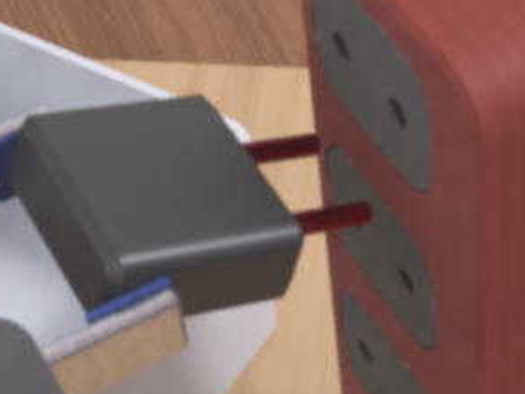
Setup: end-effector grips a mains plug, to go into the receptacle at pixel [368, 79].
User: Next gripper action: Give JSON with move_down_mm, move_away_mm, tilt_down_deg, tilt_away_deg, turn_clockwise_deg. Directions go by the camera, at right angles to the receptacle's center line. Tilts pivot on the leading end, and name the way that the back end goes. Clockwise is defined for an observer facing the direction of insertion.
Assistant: {"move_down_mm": -13.4, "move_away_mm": -12.9, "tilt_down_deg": 14, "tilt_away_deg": 15, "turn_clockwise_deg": 0}
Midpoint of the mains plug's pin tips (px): [341, 177]
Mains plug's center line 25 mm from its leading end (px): [217, 197]
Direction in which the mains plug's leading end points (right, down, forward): [0.84, -0.14, 0.53]
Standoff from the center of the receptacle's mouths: 7.9 mm
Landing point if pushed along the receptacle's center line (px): [379, 159]
